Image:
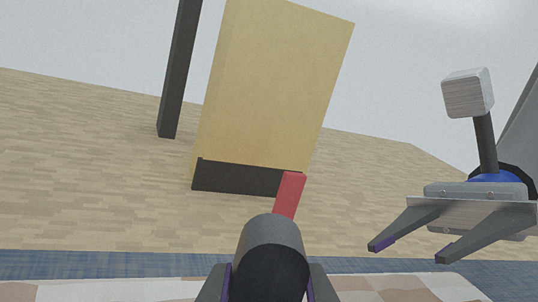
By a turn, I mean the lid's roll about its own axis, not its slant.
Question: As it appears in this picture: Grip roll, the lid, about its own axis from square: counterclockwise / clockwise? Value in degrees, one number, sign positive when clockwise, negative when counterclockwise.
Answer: +15

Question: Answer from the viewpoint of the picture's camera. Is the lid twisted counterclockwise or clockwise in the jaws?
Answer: clockwise

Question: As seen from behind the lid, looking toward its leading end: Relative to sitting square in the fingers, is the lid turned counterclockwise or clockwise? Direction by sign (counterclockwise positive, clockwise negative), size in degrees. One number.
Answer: -15
